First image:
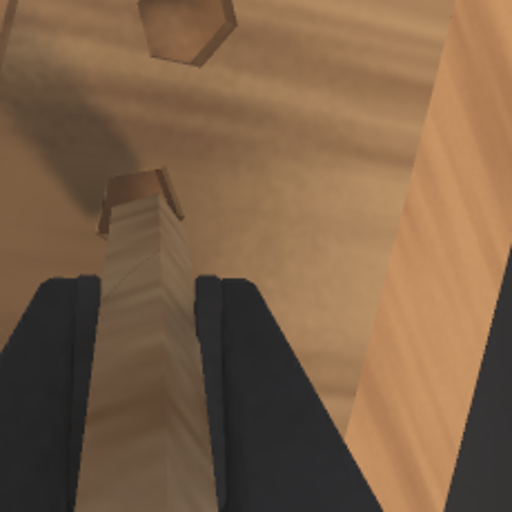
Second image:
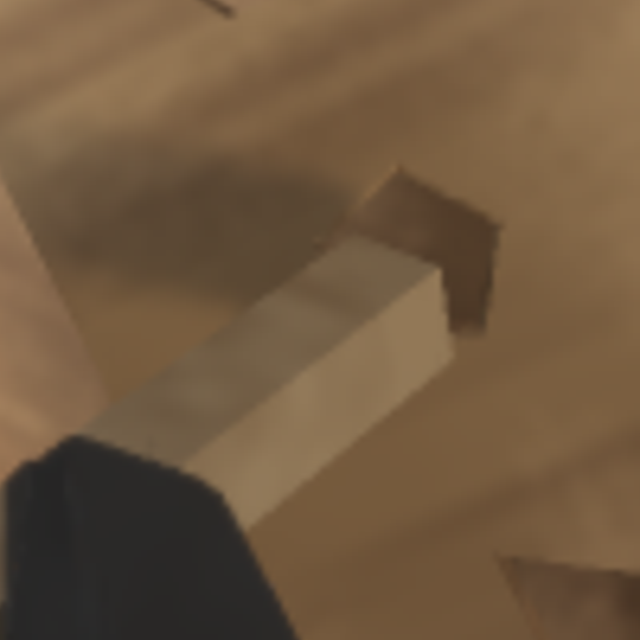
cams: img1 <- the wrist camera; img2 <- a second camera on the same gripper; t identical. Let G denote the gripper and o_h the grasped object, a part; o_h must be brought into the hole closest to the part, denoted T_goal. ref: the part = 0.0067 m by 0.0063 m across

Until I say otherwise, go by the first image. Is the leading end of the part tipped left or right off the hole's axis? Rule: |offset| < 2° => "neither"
right
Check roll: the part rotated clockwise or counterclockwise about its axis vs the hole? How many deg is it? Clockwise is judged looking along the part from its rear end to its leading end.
14° counterclockwise
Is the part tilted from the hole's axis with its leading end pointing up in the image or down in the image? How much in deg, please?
4° down
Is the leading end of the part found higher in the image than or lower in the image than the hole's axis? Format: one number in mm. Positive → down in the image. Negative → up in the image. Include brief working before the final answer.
Leading end at (145, 231), hole at (139, 210)
Gap along the axis ≈ 3.9 mm
Pushed straight in, it lands at (127, 219)
Its miss has a component of 7.2 px down in the image
Scale that way ≈ 11.28 px/mm
Offset = 7.2 / 11.28 = 0.6 mm
Final answer: +0.6
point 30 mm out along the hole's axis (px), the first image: (312, 328)
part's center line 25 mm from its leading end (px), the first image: (144, 318)
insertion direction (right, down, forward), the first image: [-0.41, -0.12, 0.91]
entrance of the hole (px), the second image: (411, 263)
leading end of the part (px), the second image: (387, 308)
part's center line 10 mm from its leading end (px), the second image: (264, 403)
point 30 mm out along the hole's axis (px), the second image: (273, 433)
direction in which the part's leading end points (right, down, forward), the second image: [0.58, -0.27, 0.77]
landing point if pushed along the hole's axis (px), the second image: (402, 290)
